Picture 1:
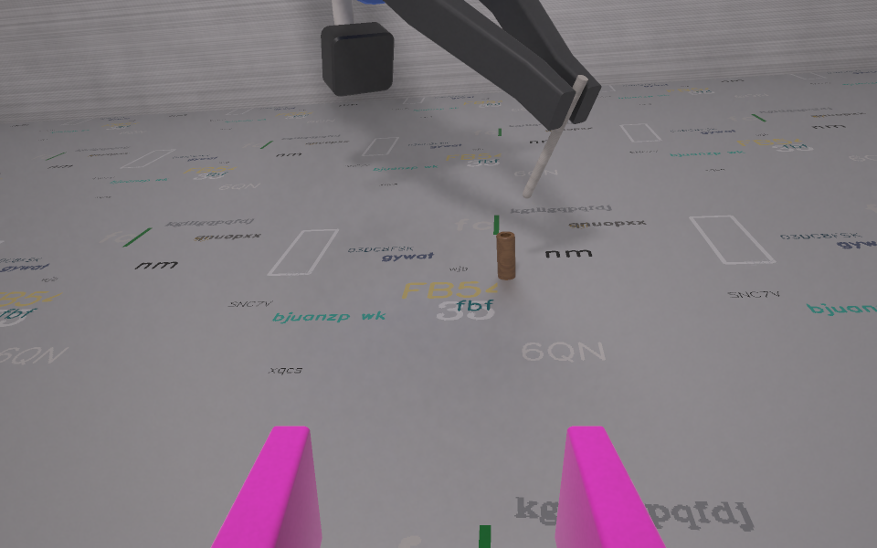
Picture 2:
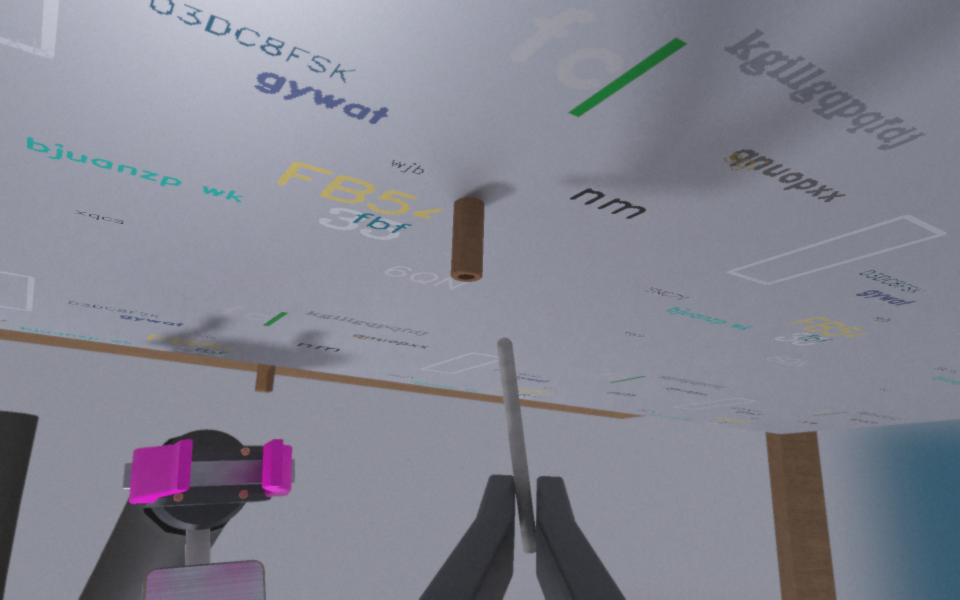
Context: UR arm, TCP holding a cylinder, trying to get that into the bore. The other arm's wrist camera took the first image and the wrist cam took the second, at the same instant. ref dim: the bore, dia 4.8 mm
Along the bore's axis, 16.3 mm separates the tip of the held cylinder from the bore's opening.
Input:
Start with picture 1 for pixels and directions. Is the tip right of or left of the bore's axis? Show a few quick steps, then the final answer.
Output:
Tip at [525, 197], bore at [505, 234]
Gap along the axis ≈ 16.3 mm
Pushed straight in, it lands at [525, 230]
Its miss has a component of 20.4 px right
Scale that way ≈ 2.14 px/mm
Offset = 20.4 / 2.14 = 9.5 mm
Answer: Right

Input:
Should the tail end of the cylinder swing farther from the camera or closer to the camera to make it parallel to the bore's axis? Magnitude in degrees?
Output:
Farther, 17°

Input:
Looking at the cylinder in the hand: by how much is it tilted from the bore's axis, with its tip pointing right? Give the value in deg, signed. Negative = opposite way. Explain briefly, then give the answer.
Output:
Tip at [525, 197]
50 mm back along its center line: [570, 102]
If it were straight, that would be at [523, 85]
The difference has a component of 45.2 px right
At about 2.46 px/mm, that's 45.2 / 2.46 = 18.4 mm
Its tail end leans asin(18.4 / 50) = 22° that way, so its tip points left
Answer: -22

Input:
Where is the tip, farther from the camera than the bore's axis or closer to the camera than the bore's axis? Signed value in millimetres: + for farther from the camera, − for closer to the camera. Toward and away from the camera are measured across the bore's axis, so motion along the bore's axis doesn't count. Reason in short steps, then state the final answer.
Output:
Picture 1: tip at [525, 197], bore at [505, 234]
Picture 2: tip at [503, 337], bore at [466, 277]
Let g be the gap along the axis, d the offset away from picture 1's camera, and s the offset to the right in picture 1
s ≈ 9.5 mm
In picture 1 it looks 16.8 mm out along the axis: 0.92 g + 0.39 d - 0.01 s = 16.8
In picture 2 it looks 15.8 mm out along the axis: 0.95 g - 0.28 d + 0.17 s = 15.8
Solving: g = 16.3 mm, d = 4.8 mm
Answer: 4.8
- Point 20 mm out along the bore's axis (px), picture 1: [504, 194]
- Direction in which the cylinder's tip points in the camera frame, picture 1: [-0.26, 0.67, 0.69]
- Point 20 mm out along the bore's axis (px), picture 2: [463, 348]
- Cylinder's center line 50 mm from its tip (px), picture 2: [525, 512]
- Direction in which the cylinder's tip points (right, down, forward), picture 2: [-0.13, -0.98, -0.15]
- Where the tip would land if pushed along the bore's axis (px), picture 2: [504, 280]

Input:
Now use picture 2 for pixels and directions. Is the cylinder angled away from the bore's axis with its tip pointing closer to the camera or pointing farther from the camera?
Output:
Closer

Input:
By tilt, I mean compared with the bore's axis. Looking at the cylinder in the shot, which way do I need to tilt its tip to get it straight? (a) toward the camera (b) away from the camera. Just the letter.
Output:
b
